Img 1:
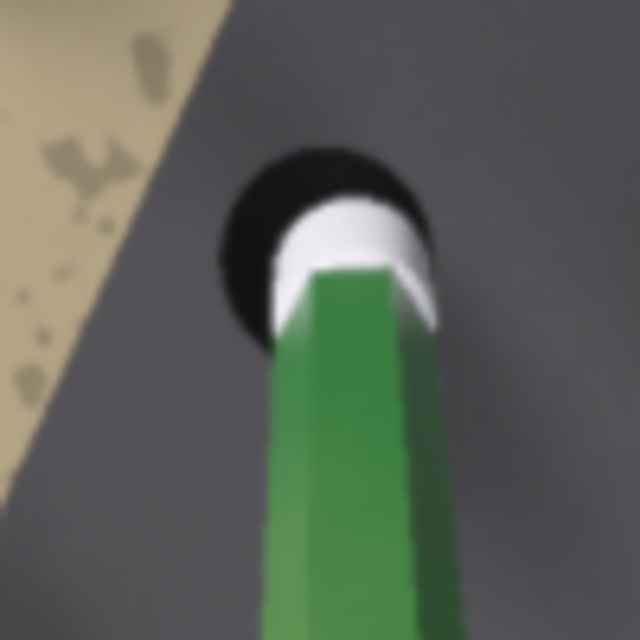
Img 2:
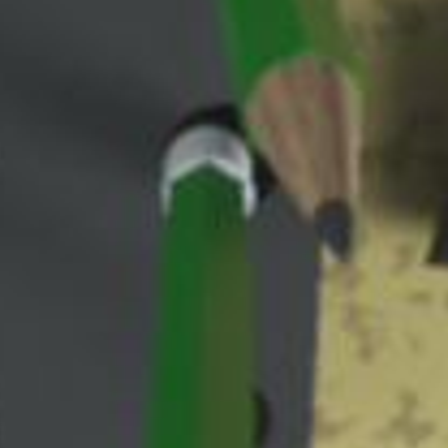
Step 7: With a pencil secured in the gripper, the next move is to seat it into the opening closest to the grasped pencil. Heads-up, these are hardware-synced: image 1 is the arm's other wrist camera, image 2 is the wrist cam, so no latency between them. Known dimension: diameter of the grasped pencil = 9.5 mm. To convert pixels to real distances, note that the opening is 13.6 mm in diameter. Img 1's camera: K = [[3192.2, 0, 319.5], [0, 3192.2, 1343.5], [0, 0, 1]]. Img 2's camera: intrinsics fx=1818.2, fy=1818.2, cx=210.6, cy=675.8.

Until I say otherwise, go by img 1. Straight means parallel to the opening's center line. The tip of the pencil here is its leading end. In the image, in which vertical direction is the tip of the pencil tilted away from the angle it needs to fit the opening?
Up
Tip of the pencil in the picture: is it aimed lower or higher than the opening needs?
higher
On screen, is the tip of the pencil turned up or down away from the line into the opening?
up
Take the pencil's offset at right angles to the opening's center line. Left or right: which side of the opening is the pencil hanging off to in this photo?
right
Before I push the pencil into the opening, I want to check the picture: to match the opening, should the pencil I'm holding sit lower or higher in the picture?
higher
